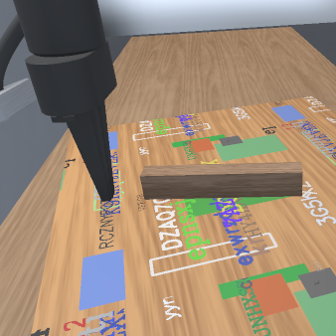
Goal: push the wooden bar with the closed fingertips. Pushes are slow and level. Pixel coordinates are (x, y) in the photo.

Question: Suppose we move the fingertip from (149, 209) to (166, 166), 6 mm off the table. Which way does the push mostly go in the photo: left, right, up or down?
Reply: up

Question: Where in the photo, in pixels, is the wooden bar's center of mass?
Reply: (222, 180)

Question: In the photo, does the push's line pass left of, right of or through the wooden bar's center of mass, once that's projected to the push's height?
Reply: Left of it

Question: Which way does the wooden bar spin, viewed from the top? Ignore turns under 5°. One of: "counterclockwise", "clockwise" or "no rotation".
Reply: clockwise
